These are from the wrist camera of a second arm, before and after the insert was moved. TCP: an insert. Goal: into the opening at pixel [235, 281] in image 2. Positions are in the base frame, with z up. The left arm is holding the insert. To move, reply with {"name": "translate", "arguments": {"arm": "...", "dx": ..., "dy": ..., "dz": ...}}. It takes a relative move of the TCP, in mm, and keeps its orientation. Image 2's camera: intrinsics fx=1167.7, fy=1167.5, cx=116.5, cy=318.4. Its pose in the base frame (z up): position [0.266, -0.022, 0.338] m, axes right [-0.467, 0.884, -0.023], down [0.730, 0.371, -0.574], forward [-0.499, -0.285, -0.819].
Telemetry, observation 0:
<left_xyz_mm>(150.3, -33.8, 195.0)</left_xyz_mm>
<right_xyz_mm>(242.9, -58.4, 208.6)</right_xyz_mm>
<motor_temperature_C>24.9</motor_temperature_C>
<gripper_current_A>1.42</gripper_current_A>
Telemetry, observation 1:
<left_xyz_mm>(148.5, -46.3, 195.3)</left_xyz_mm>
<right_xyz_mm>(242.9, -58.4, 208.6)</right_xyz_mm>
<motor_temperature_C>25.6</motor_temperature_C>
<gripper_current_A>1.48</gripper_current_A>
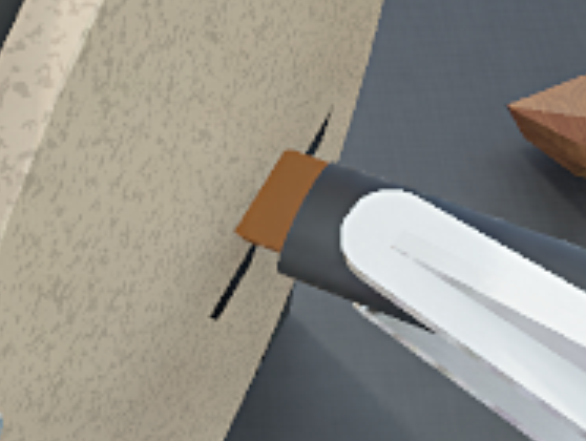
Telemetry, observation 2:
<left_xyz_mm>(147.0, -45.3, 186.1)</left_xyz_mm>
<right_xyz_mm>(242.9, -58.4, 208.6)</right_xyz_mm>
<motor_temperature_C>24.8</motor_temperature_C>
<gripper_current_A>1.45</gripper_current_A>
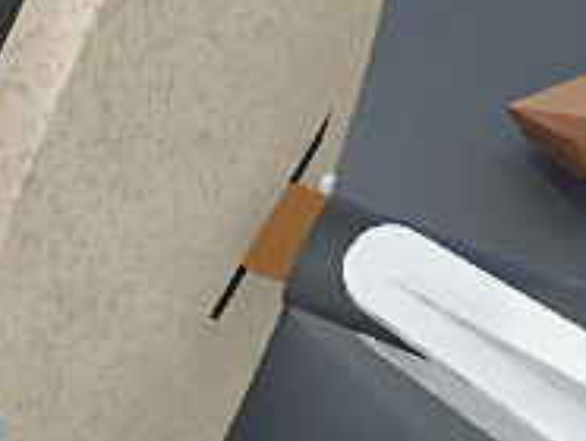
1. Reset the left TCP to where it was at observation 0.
{"name": "translate", "arguments": {"arm": "left", "dx": 3.3, "dy": 11.5, "dz": 8.9}}
